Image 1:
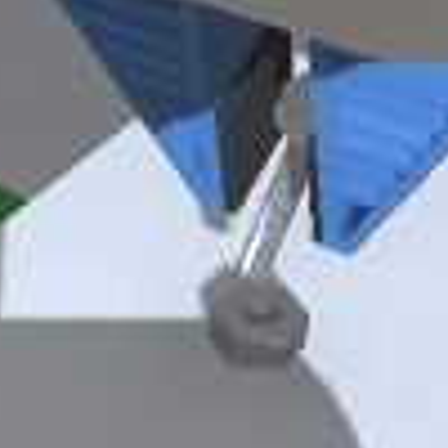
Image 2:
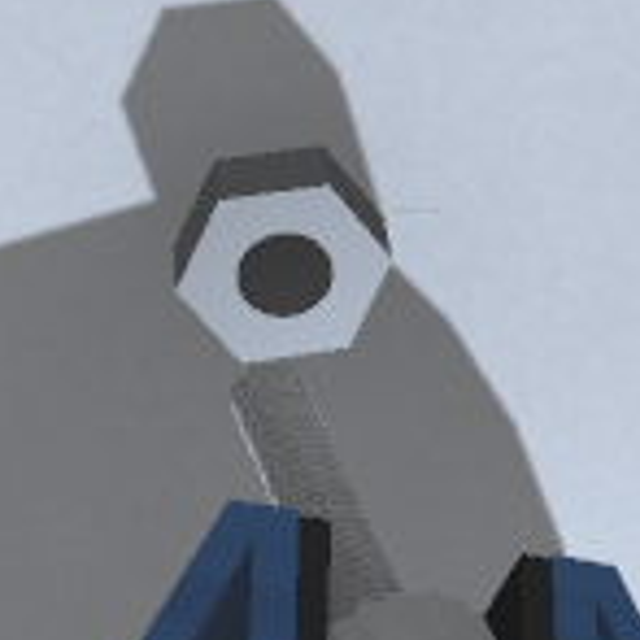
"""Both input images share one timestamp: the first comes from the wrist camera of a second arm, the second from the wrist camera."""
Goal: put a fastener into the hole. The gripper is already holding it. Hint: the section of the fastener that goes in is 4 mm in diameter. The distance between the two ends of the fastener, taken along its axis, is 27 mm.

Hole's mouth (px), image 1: [260, 310]
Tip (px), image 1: [252, 268]
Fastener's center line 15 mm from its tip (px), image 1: [291, 176]
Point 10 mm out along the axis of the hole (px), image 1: [270, 245]
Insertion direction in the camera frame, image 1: [0.00, 0.73, 0.69]
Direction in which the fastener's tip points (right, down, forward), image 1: [-0.17, 0.63, 0.76]
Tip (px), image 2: [265, 390]
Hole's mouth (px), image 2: [285, 275]
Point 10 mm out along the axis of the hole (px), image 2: [297, 368]
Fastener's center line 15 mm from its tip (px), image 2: [343, 563]
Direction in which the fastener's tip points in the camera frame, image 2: [-0.38, -0.45, 0.81]
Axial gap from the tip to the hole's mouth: 8 mm
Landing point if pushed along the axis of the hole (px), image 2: [257, 315]
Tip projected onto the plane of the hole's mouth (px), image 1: [245, 320]

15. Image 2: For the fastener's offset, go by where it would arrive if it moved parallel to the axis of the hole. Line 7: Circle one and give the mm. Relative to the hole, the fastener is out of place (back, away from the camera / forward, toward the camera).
Back, away from the camera, 2 mm

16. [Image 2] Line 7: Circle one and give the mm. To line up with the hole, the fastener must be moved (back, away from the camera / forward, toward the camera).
Forward, toward the camera, 2 mm

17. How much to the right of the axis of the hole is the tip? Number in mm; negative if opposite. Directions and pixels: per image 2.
-2

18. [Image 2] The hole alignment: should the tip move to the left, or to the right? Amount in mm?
2 mm right

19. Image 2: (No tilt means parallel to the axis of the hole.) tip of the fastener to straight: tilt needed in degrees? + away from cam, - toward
+5°

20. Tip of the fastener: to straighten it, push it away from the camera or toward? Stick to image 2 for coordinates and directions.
Away

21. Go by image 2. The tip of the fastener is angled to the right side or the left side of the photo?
It is angled to the left side.

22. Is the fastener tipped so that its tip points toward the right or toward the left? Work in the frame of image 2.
Its tip points toward the left.
